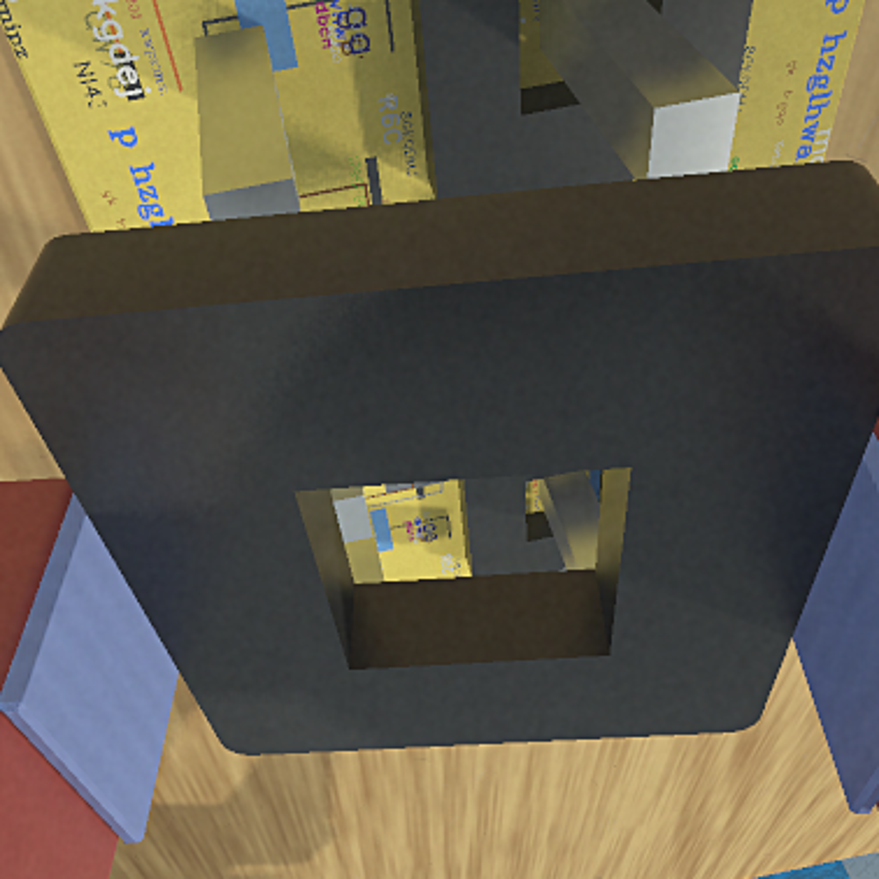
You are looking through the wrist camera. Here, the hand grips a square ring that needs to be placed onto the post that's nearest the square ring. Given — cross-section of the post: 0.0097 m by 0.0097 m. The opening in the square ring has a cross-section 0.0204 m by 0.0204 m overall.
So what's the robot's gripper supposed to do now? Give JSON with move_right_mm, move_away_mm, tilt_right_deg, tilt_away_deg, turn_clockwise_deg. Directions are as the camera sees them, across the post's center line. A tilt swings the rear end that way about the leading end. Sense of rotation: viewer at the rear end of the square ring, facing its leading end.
{"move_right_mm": -13.0, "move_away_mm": 0.8, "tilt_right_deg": 11, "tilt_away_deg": 1, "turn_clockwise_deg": 0}

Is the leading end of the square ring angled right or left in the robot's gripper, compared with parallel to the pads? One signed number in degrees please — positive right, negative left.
0.0

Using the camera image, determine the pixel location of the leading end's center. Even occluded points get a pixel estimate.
[466, 492]

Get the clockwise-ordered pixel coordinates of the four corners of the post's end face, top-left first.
[202, 195], [293, 178], [311, 259], [227, 275]

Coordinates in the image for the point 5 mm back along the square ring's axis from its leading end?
[468, 542]

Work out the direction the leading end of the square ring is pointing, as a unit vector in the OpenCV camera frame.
[0.00, -0.76, 0.65]

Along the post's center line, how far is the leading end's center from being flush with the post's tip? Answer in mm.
46.0 mm

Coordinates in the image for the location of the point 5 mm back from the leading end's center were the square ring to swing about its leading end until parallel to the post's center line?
[481, 541]

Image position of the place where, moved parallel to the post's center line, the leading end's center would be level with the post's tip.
[373, 197]
